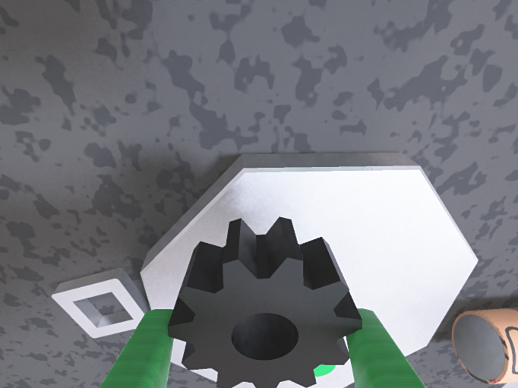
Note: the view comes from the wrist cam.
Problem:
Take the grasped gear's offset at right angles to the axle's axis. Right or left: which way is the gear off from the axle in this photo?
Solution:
It's off to the left.

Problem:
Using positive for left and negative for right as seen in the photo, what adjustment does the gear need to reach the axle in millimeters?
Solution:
-9.7 mm

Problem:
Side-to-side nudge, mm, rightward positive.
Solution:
9.7 mm

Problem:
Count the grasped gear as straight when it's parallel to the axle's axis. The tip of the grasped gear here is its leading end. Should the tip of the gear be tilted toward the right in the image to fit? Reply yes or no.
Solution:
no

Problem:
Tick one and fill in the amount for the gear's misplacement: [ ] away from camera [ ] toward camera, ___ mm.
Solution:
Toward camera, 43.2 mm

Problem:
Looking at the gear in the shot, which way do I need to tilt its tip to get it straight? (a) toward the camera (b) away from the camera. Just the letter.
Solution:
a
